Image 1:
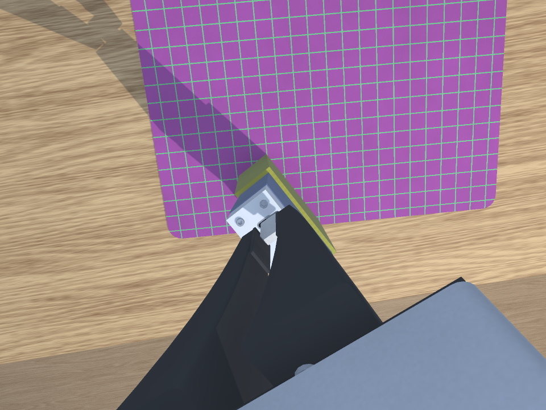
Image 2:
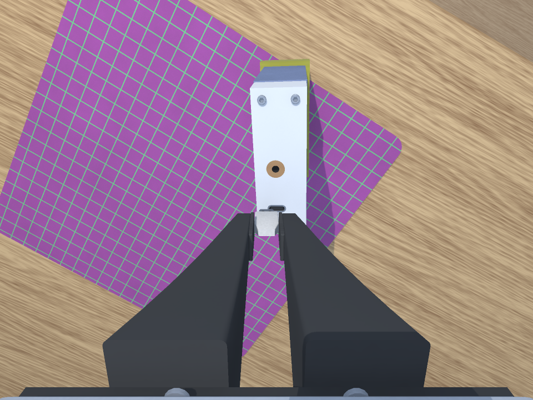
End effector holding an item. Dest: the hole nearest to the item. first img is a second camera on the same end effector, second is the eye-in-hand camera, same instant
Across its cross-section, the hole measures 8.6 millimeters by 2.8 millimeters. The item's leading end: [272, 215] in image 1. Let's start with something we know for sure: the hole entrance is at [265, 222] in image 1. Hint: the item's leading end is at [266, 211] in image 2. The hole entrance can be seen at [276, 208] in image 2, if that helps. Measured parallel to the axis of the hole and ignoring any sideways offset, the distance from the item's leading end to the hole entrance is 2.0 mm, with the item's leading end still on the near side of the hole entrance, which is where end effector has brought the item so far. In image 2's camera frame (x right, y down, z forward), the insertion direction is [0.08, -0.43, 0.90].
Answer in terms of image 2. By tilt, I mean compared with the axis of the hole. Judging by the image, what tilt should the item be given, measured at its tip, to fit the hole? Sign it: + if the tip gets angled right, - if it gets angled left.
4°
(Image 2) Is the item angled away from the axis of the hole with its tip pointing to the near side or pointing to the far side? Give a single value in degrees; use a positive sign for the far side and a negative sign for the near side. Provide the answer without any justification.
7
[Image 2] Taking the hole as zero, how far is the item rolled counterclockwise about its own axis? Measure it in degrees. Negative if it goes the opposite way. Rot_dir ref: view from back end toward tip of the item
-2
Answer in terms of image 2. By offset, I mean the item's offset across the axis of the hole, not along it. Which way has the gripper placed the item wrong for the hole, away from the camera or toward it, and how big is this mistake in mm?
Away from the camera, 1 mm.
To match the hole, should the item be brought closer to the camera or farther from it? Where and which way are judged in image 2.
Closer
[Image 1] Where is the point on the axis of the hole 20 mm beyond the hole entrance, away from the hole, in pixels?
[264, 231]
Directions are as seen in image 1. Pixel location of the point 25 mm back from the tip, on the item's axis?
[272, 234]
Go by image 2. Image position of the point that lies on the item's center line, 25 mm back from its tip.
[266, 229]
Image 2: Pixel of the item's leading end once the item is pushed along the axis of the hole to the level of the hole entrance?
[266, 209]
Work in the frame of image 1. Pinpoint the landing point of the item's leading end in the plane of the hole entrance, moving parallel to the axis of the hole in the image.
[272, 215]
